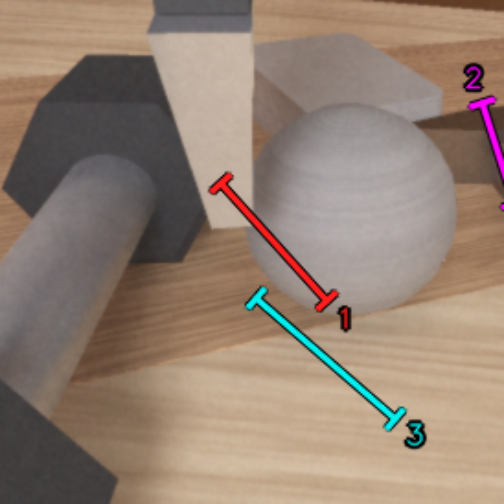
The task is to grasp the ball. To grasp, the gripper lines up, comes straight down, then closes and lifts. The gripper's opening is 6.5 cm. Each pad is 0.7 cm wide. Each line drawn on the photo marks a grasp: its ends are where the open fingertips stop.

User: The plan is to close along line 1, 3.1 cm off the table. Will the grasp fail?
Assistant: Yes
